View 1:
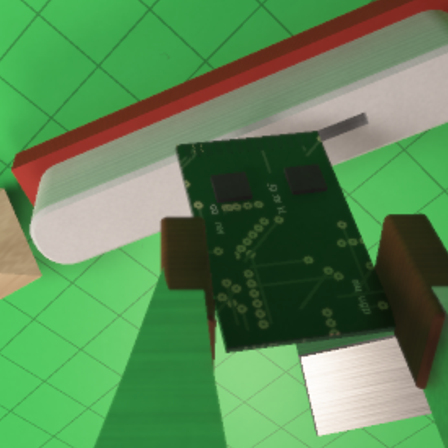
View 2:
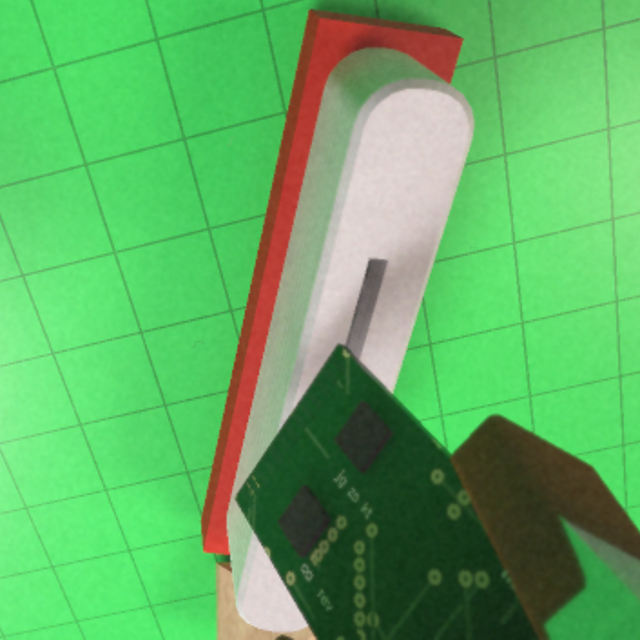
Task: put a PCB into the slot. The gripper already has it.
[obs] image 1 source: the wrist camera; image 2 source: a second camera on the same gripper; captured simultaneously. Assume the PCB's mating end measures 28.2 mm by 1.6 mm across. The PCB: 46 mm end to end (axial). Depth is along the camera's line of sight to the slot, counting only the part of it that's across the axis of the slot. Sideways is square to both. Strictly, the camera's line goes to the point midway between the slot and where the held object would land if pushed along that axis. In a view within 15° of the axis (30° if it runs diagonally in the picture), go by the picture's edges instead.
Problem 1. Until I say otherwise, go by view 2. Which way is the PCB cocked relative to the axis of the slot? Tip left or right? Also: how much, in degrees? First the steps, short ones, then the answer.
Tip at [288, 422]
30 mm back along its center line: [417, 595]
If it were straight, that would be at [333, 602]
The difference has a component of 81.3 px right
At about 9.17 px/mm, that's 81.3 / 9.17 = 8.9 mm
Its back end leans asin(8.9 / 30) = 17° that way, so its tip points left
=> left, 17°
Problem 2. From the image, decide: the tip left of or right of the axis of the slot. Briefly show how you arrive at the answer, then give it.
Tip at [288, 422], slot at [354, 345]
Gap along the axis ≈ 8.3 mm
Pushed straight in, it lands at [279, 387]
Its miss has a component of 84.7 px left
Scale that way ≈ 6.65 px/mm
Offset = 84.7 / 6.65 = 12.7 mm
=> left
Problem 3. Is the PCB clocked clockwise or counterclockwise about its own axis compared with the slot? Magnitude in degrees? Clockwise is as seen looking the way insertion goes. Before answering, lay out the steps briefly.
Across its tip, its midline runs from [237, 498] to [341, 343]
Matched to the slot, that would run from [269, 498] to [308, 339]
So it's rolled about 23° clockwise
=> clockwise, 23°
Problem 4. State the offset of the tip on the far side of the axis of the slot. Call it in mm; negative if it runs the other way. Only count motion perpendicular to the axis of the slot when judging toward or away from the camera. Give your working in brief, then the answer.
View 2: tip at [288, 422], slot at [354, 345]
View 1: tip at [246, 139], slot at [298, 144]
Let g be the gap along the axis, d the offset away from view 2's camera, and s the offset to the right in view 2
s ≈ -12.7 mm
In view 2 it looks 6.7 mm out along the axis: 0.59 g + 0.8 d + 0.07 s = 6.7
In view 1 it looks -8.9 mm across the axis (right is positive): -0.89 d + 0.46 s = -8.9
Solving: g = 8.2 mm, d = 3.4 mm
=> 3.4
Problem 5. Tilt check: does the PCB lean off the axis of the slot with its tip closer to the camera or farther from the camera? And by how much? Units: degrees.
closer, 9°
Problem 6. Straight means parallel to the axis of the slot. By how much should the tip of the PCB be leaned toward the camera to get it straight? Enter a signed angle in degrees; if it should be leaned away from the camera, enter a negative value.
-9°
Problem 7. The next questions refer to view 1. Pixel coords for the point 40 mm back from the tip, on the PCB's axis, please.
[303, 309]
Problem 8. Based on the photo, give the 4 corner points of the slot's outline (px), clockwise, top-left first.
[229, 165], [365, 111], [369, 123], [234, 175]
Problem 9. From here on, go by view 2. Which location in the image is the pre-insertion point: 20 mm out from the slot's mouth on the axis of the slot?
[392, 434]
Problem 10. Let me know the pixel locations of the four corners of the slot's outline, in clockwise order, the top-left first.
[369, 257], [388, 260], [341, 425], [323, 423]
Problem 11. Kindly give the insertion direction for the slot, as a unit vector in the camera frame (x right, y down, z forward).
[-0.01, -0.39, 0.92]
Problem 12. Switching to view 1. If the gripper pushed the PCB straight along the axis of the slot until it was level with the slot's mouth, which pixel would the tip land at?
[241, 121]
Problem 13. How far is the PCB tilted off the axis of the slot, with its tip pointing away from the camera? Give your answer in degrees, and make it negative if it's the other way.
-19
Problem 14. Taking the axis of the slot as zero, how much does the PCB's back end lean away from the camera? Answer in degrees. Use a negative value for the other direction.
19
